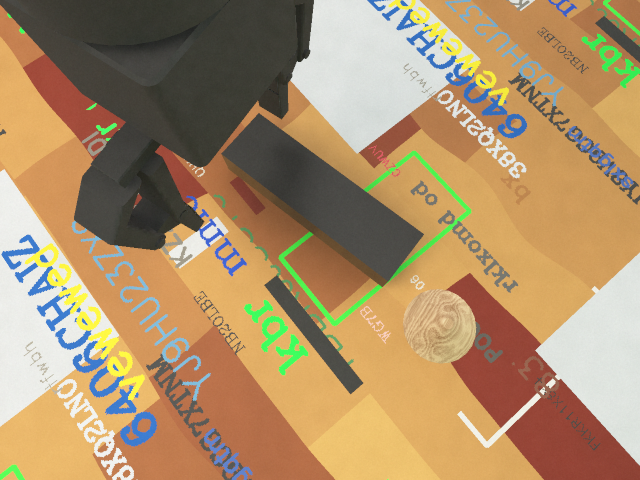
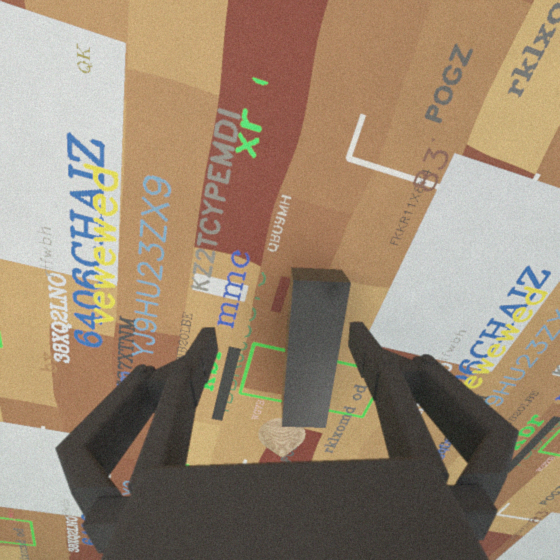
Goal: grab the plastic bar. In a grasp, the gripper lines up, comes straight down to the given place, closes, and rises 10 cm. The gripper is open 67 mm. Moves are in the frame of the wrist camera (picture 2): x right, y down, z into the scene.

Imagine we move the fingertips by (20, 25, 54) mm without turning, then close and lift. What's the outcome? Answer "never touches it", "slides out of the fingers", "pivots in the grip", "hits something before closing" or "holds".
holds
